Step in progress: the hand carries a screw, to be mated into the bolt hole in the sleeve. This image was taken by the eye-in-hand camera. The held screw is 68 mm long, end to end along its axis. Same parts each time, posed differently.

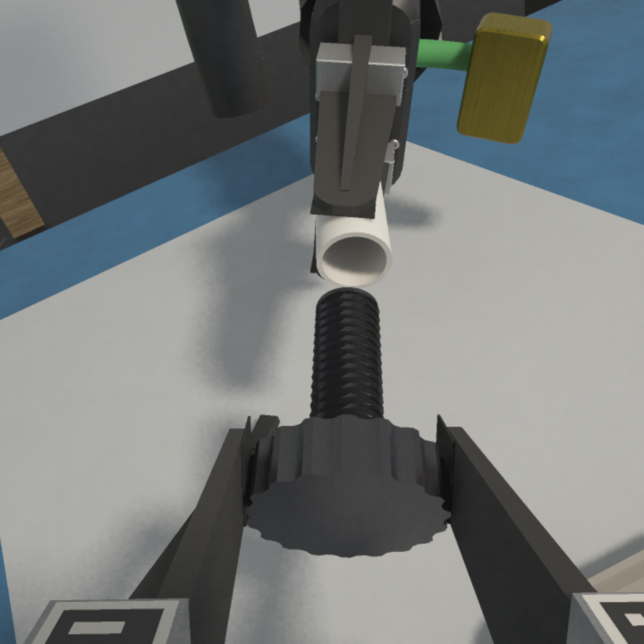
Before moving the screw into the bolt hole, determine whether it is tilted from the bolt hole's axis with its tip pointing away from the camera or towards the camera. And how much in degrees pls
1 deg towards
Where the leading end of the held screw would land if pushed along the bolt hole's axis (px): (344, 264)
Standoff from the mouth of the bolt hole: 20.0 mm

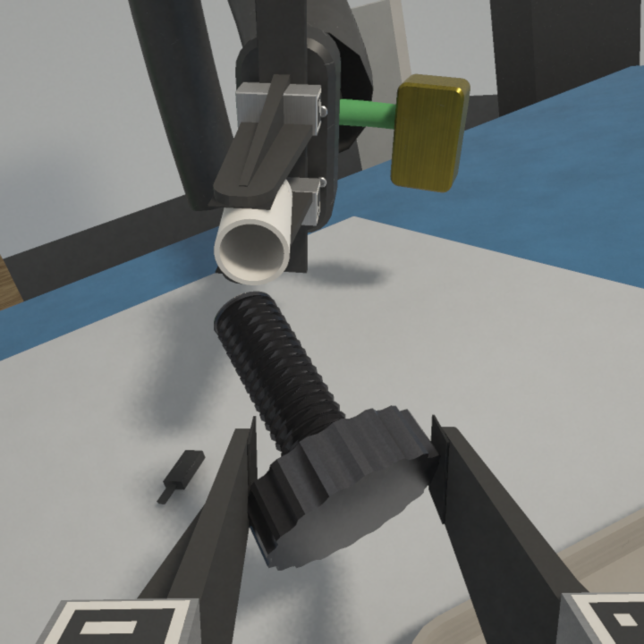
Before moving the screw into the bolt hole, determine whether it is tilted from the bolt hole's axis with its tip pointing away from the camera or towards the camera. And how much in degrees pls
12 deg towards
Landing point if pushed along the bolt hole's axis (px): (250, 264)
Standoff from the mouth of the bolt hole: 29.3 mm

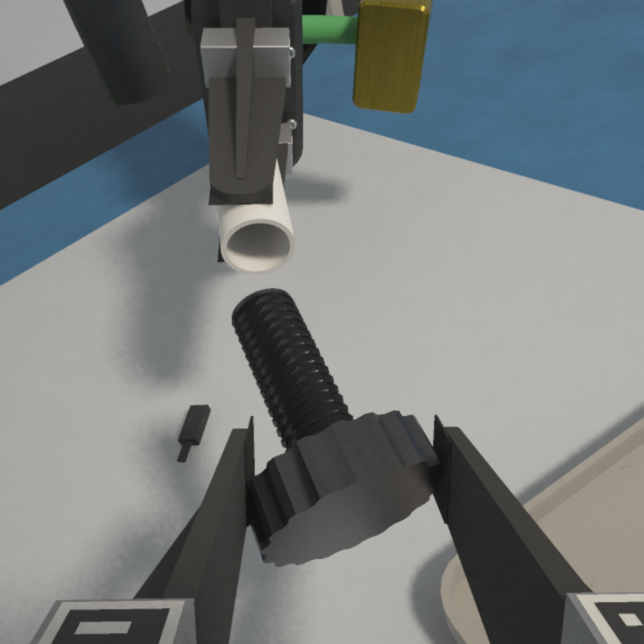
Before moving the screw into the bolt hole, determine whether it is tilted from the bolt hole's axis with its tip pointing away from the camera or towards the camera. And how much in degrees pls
4 deg towards
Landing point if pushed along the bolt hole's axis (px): (251, 241)
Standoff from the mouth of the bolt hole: 30.6 mm

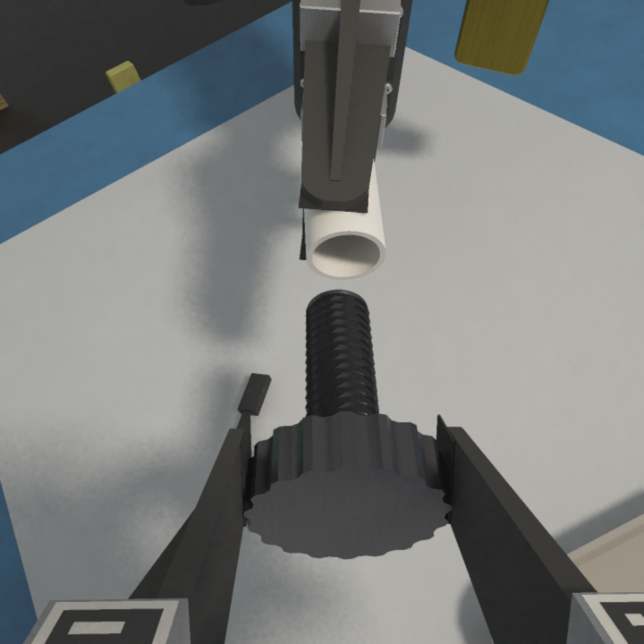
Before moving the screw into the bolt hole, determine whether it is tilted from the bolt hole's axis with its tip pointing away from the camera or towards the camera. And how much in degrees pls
12 deg away
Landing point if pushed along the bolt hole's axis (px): (334, 270)
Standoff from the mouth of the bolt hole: 15.4 mm

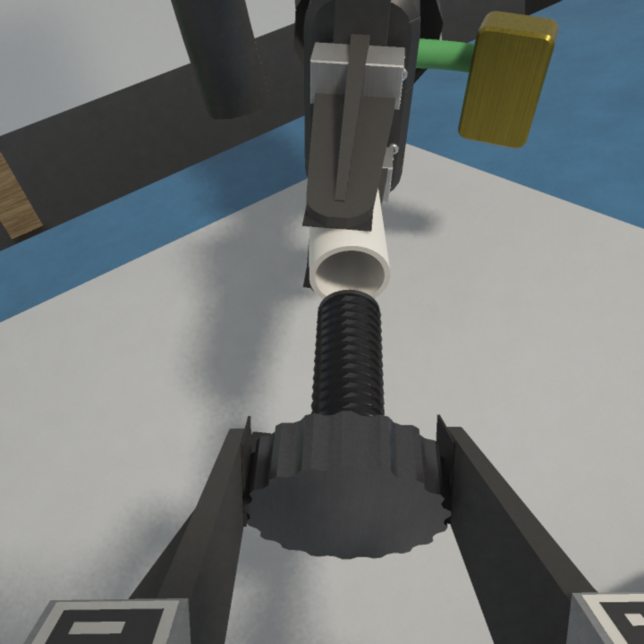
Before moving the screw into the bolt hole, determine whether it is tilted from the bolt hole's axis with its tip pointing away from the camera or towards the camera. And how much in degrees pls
0 deg
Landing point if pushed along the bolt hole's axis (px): (347, 295)
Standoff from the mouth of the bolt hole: 6.9 mm

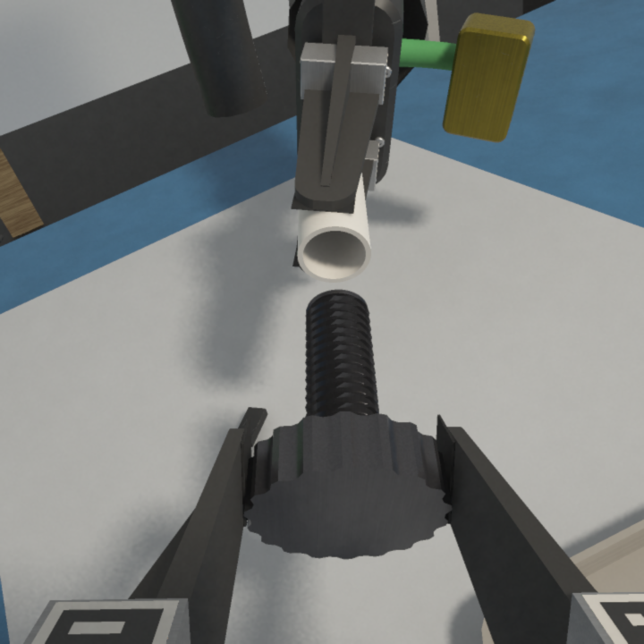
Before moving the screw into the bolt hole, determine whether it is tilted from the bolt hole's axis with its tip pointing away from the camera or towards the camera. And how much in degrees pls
0 deg
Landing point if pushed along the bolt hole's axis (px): (334, 255)
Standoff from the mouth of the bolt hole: 26.0 mm

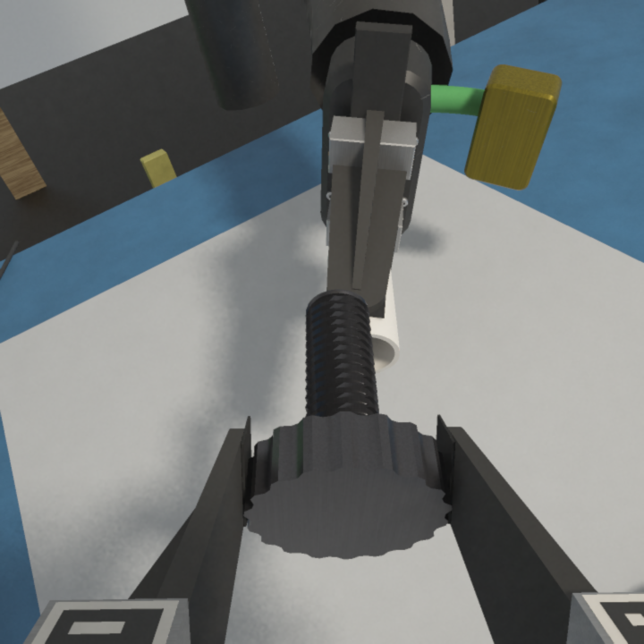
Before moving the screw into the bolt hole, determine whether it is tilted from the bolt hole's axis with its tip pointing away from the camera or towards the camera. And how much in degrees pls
4 deg away
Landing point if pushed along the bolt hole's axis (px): (336, 301)
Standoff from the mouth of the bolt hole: 3.6 mm

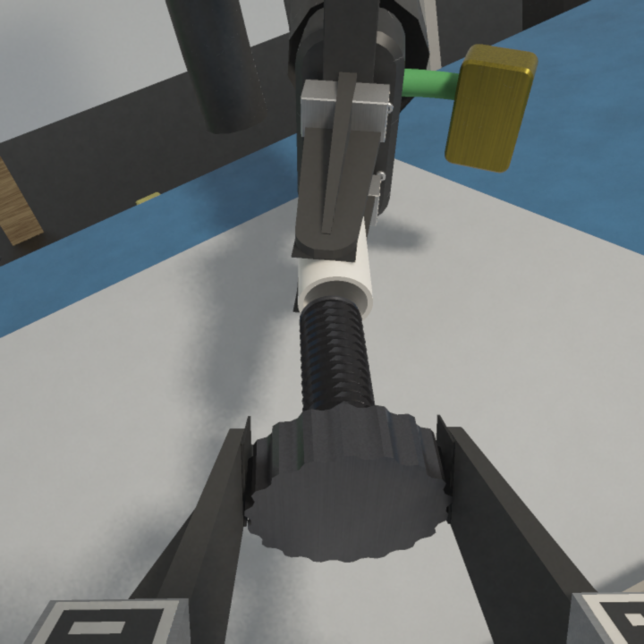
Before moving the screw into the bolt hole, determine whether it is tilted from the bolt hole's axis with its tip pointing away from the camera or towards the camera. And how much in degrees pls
3 deg away
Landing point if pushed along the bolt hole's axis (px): (329, 293)
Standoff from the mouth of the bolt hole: 10.8 mm
